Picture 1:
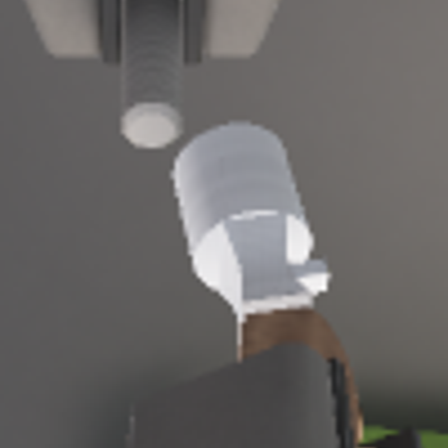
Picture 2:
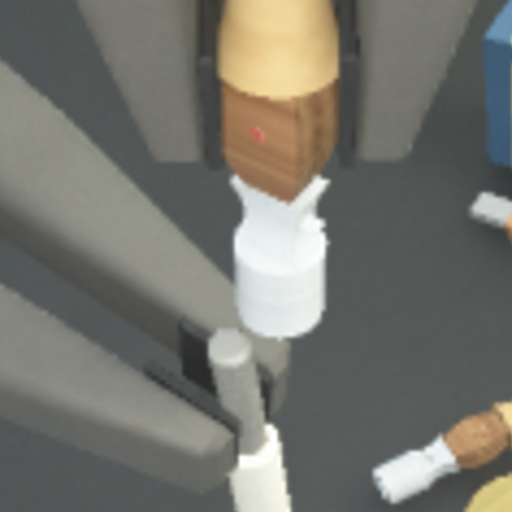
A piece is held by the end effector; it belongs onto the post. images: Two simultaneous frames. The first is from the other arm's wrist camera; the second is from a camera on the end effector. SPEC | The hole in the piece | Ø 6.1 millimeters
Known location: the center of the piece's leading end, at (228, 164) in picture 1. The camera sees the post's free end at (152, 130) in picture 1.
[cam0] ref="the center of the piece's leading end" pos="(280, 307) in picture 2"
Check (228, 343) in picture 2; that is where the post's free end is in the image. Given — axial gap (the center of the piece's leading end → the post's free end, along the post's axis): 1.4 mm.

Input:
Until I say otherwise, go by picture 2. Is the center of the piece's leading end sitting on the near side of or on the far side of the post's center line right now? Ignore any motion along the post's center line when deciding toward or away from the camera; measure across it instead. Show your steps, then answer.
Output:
Picture 2: leading end at (280, 307), post at (228, 343)
Picture 1: leading end at (228, 164), post at (152, 130)
Let g be the gap along the axis, d the offset away from picture 2's camera, and s the offset to the right in picture 2
s ≈ 7.5 mm
In picture 2 it looks 3.3 mm out along the axis: 0.55 g + 0.83 d - 0.03 s = 3.3
In picture 1 it looks 3.3 mm out along the axis: 0.69 g - 0.49 d + 0.52 s = 3.3
Solving: g = 1.5 mm, d = 3.3 mm
=> Far side

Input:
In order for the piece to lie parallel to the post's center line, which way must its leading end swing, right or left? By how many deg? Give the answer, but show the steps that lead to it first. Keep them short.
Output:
Leading end at (280, 307)
30 mm back along its center line: (279, 120)
If it were straight, that would be at (258, 149)
The difference has a component of 25.8 px right
At about 9.03 px/mm, that's 25.8 / 9.03 = 2.9 mm
Its rear end leans asin(2.9 / 30) = 6° that way, so its leading end points left
=> 6° right

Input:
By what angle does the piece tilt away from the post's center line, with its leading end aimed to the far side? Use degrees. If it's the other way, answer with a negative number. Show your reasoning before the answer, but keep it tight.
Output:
Leading end at (280, 307)
30 mm back along its center line: (279, 120)
If it were straight, that would be at (258, 149)
The difference has a component of 27.2 px to the far side
At about 7.11 px/mm, that's 27.2 / 7.11 = 3.8 mm
Its rear end leans asin(3.8 / 30) = 7° that way, so its leading end points to the near side
=> -7
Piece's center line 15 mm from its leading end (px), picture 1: (259, 279)
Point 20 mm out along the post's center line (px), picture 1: (152, 291)
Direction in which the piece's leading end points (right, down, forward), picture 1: [-0.16, -0.82, 0.54]
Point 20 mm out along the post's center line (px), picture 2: (208, 249)
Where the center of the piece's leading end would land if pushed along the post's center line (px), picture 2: (280, 313)
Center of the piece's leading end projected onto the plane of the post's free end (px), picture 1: (228, 154)
